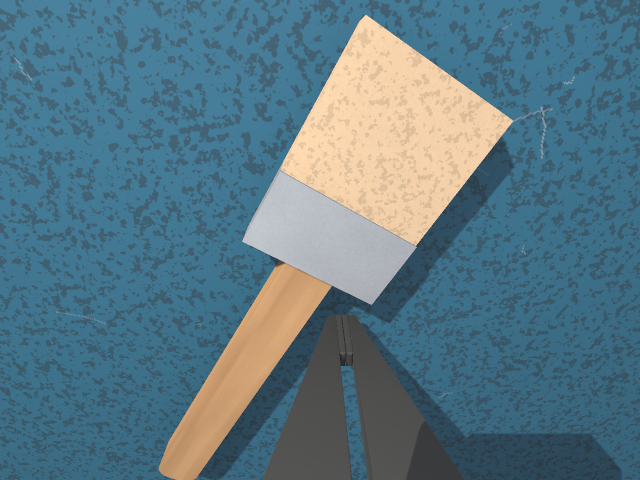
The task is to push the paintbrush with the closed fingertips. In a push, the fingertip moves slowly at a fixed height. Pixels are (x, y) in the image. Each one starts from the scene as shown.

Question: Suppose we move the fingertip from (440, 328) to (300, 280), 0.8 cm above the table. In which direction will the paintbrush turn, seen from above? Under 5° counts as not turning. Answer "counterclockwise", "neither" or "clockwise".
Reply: neither

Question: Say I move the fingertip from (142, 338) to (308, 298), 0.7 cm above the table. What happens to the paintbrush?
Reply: It slides, and turns counterclockwise by about 15° (seen from above).

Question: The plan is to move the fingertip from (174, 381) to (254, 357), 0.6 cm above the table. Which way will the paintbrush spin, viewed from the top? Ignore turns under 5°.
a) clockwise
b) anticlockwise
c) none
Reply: b

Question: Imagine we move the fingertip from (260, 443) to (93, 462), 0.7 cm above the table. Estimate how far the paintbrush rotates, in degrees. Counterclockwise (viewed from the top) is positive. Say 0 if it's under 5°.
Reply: -11

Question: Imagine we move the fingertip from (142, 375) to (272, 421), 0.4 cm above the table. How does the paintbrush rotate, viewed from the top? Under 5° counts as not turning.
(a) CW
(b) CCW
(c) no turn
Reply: b

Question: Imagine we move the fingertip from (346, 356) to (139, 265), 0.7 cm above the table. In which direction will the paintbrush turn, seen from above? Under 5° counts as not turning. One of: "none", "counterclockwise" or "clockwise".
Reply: clockwise

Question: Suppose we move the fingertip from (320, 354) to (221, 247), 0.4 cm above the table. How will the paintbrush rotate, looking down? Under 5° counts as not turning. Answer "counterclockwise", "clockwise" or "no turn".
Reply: clockwise

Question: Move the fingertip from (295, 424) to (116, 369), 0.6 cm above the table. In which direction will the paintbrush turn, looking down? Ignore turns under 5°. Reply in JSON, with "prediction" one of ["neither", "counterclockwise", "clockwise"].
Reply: {"prediction": "clockwise"}

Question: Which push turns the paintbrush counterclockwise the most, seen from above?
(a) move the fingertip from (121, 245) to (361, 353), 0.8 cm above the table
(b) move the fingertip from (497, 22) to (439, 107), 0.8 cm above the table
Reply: (a)
